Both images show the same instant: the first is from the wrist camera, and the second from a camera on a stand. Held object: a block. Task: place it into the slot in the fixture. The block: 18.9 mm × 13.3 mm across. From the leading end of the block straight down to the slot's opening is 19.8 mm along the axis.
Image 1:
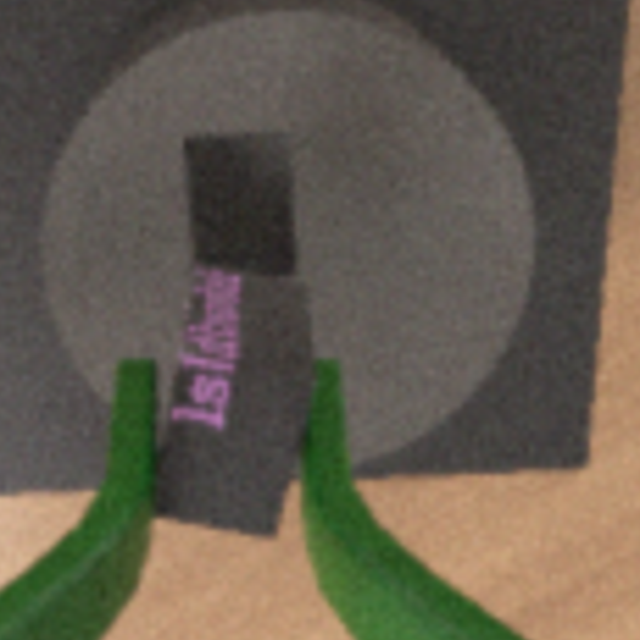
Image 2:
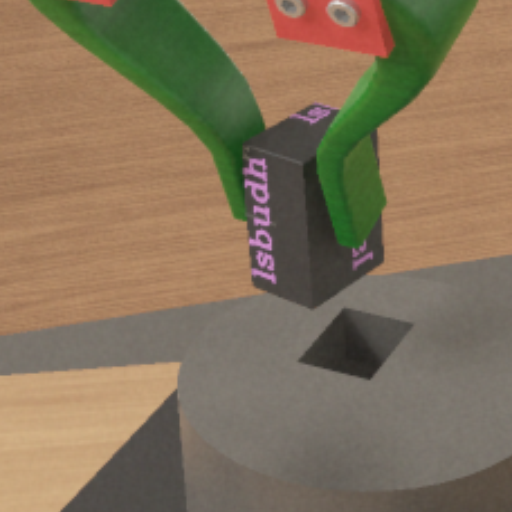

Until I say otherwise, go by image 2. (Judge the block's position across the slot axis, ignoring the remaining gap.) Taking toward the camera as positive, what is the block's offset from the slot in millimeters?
9 mm
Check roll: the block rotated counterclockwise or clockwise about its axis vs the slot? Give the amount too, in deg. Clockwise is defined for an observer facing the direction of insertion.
14° clockwise
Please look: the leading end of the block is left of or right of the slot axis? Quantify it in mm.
6 mm left
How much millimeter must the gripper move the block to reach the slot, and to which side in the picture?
6 mm to the right
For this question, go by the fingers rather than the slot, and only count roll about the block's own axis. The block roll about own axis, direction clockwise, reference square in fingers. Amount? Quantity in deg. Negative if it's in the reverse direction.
11
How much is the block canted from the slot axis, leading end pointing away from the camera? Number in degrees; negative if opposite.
-1
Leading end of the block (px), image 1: (235, 342)
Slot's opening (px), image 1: (241, 207)
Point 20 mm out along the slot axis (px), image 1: (243, 257)
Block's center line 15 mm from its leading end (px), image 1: (232, 397)
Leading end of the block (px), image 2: (318, 275)
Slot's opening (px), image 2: (356, 342)
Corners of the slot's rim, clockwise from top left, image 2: (343, 307), (415, 323), (370, 380), (296, 362)
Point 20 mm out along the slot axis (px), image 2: (353, 245)
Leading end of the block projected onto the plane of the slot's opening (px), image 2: (322, 372)
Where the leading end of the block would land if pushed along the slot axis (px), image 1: (235, 285)
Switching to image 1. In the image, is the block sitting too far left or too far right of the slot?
Left
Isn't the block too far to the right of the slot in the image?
No
